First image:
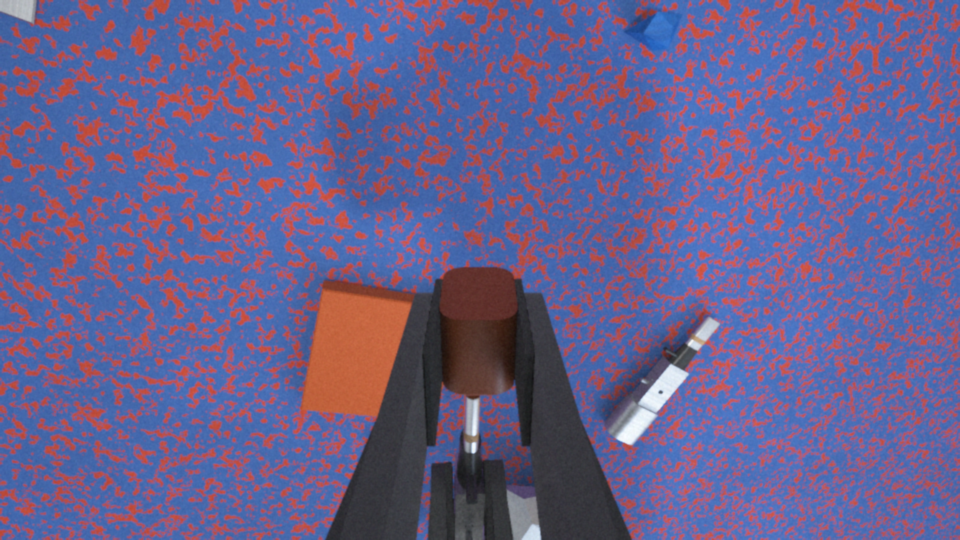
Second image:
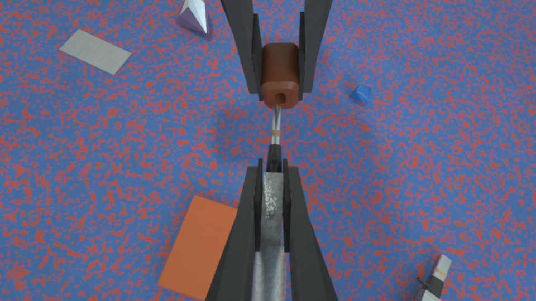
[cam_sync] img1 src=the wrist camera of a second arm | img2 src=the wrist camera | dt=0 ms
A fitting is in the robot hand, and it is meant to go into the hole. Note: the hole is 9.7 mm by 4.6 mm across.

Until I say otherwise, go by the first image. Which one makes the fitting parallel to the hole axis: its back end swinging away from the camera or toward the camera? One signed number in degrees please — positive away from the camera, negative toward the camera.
-1
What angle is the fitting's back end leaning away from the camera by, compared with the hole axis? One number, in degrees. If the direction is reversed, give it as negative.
1
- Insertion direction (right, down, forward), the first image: [0.00, -0.88, -0.47]
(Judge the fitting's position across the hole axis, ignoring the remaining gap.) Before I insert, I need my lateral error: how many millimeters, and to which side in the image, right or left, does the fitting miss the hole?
1.4 mm, left
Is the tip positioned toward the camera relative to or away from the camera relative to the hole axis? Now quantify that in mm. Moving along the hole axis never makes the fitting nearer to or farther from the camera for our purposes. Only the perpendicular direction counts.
Away, 0.3 mm
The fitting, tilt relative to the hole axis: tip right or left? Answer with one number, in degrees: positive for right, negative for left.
2
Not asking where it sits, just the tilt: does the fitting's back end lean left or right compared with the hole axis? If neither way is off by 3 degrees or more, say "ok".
ok
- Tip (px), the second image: x=277, y=109
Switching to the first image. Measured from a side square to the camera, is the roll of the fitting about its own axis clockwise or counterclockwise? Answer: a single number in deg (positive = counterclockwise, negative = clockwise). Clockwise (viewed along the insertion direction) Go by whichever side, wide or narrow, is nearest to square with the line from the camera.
-4
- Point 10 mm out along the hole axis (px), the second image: x=280, y=120
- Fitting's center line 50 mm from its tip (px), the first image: x=467, y=525
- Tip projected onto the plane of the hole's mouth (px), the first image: x=472, y=370
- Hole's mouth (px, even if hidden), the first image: x=478, y=371
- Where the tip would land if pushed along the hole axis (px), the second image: x=277, y=98
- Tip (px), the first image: x=472, y=387
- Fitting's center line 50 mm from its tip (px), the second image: x=270, y=232
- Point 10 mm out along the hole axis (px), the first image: x=478, y=405
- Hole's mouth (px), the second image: x=280, y=98
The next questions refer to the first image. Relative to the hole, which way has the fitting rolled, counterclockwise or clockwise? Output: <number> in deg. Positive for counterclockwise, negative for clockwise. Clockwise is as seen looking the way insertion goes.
-3
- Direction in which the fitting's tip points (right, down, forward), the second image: [0.05, -0.95, 0.29]
